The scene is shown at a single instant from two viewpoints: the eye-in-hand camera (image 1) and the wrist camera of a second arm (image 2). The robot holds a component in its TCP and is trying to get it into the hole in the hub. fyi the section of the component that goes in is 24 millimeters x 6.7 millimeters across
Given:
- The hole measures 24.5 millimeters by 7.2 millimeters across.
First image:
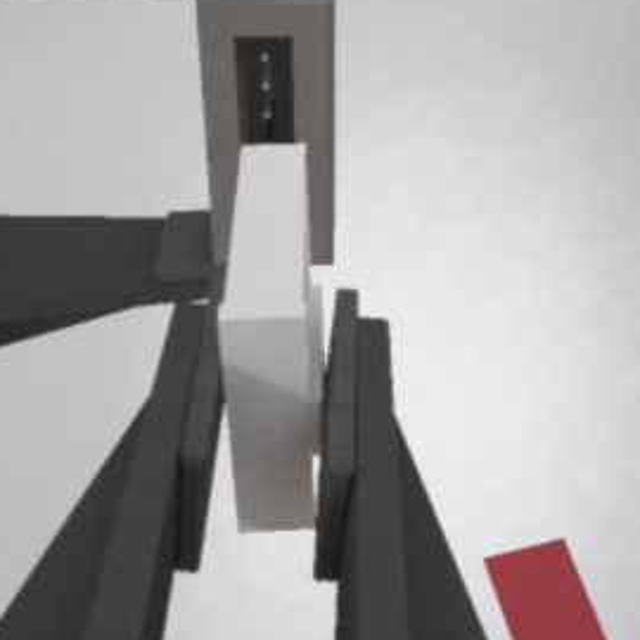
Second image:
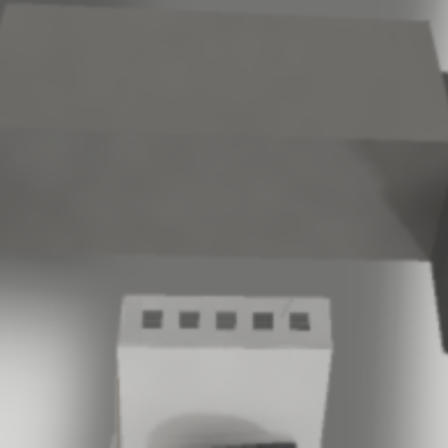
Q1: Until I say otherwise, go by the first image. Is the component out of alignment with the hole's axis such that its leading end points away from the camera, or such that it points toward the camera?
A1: Away
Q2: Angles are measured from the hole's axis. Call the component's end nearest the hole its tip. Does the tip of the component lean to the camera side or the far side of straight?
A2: It leans to the far side, by 2°.
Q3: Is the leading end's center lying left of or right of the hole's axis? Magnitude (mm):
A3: Right, 3.0 mm
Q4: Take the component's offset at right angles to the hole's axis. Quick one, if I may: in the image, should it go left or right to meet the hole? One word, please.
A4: left
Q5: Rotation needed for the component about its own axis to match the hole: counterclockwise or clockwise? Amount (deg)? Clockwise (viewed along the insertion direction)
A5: Clockwise, 1°
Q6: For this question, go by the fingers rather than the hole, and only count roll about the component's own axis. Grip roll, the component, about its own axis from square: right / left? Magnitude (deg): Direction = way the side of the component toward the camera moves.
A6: Left, 7°
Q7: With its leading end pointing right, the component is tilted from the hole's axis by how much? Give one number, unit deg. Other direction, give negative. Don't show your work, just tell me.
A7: -1
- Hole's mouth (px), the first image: [266, 121]
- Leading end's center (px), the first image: [279, 235]
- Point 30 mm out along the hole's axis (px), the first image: [247, 268]
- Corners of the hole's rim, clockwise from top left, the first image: [233, 36], [292, 36], [295, 198], [242, 198]
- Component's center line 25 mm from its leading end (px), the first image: [271, 393]
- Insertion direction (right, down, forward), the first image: [-0.03, -0.52, 0.85]
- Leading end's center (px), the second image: [226, 320]
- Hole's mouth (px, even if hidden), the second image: [245, 197]
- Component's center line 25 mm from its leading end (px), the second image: [222, 441]
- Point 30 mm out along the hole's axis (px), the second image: [228, 379]
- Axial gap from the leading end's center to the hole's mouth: 23.4 mm
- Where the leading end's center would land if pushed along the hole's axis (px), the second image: [239, 174]
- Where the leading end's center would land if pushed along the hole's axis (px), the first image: [289, 125]
